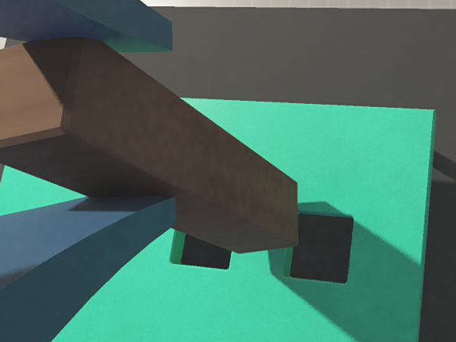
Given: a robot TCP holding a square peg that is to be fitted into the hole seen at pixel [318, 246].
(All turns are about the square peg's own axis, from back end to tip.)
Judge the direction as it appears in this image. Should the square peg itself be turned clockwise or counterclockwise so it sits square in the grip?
Clockwise
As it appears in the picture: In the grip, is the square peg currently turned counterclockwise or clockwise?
Counterclockwise
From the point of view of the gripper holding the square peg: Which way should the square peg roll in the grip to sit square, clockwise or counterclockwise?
Clockwise
